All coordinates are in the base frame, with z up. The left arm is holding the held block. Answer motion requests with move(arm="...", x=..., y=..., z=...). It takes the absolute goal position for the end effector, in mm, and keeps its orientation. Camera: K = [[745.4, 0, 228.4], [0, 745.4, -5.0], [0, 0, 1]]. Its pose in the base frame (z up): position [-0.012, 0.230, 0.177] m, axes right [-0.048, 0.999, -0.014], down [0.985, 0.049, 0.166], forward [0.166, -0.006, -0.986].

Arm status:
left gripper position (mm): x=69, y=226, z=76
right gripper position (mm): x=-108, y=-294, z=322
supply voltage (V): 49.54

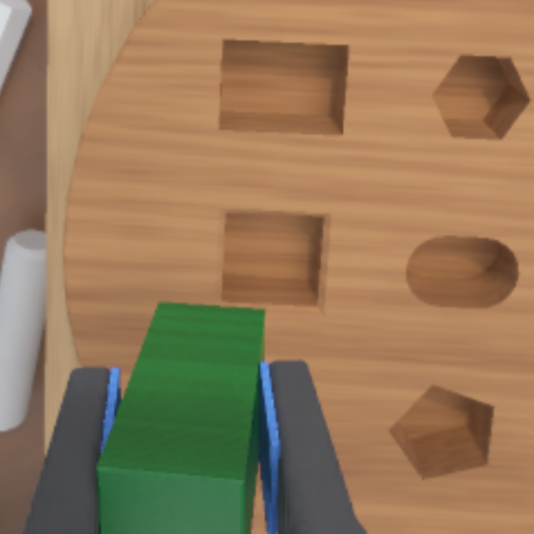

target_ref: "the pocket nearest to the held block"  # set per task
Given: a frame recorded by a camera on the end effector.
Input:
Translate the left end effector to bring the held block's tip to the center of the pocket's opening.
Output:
move(arm="left", x=69, y=238, z=45)
